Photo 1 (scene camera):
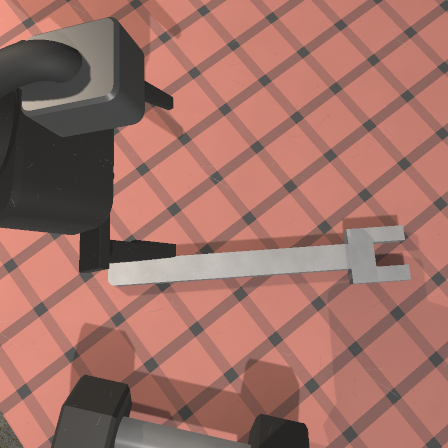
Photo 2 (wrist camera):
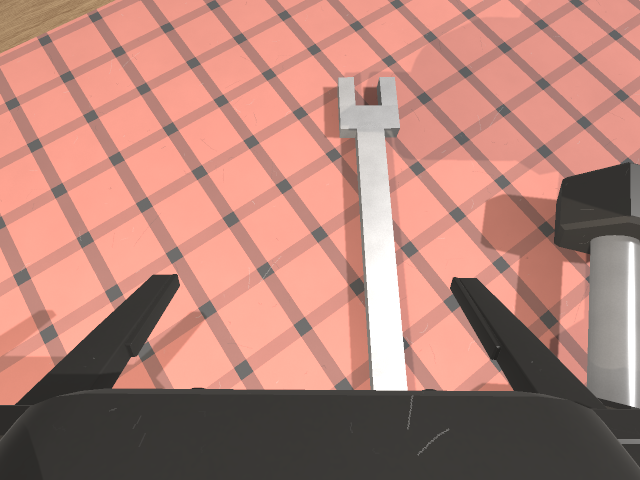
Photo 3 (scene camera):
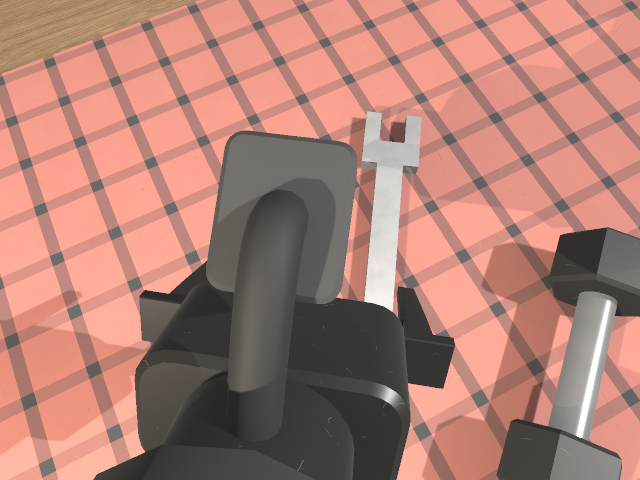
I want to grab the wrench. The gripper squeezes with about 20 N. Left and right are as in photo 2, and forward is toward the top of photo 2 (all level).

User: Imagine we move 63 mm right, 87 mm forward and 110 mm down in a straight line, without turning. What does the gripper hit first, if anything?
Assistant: Nothing
